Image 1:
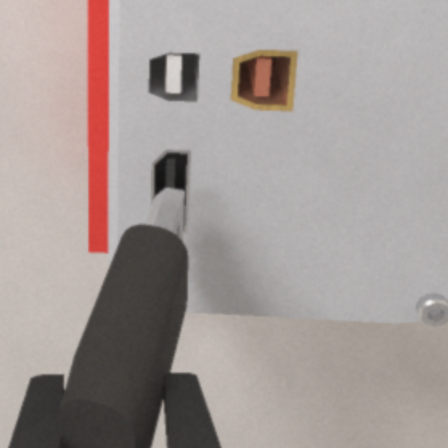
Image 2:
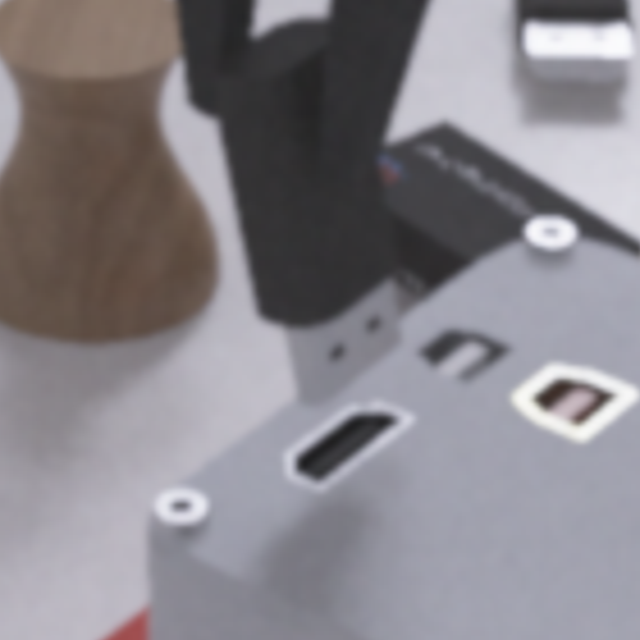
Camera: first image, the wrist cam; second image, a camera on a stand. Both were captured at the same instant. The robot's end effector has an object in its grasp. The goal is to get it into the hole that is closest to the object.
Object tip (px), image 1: (169,225)
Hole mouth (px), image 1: (170,191)
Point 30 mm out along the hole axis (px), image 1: (172,353)
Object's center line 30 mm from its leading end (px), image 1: (110,409)
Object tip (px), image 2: (344,373)
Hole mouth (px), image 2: (342,443)
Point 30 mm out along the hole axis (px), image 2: (350,185)
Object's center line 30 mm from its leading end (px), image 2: (289,95)
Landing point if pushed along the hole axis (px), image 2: (342,441)
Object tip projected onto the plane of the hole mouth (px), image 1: (168,190)

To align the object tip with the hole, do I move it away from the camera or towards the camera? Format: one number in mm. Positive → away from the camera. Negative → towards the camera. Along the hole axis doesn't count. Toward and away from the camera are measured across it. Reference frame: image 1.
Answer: 0

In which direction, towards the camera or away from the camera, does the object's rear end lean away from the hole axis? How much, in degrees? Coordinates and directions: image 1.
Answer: Away, 1 deg
